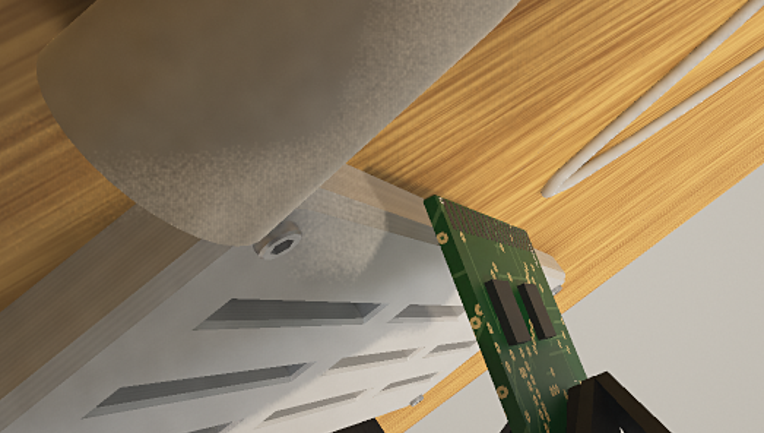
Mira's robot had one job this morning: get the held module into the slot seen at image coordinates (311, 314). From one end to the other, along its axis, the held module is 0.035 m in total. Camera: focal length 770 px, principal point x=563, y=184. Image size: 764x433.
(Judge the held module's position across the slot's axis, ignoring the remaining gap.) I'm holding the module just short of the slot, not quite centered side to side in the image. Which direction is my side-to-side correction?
Leftward.

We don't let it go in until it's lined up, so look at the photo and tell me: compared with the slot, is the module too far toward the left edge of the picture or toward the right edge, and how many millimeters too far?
Toward the right edge, 24.4 mm

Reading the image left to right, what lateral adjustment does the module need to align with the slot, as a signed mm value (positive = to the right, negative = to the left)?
-24.4 mm

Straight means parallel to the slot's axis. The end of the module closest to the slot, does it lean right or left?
It leans right.

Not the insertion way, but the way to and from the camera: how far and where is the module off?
2.3 mm too close to the camera

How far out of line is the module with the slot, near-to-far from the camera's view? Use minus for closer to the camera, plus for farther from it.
-2.3 mm

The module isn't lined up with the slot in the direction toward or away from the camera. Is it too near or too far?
Too near

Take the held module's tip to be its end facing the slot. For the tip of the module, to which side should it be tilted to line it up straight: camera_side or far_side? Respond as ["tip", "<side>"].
["tip", "far_side"]
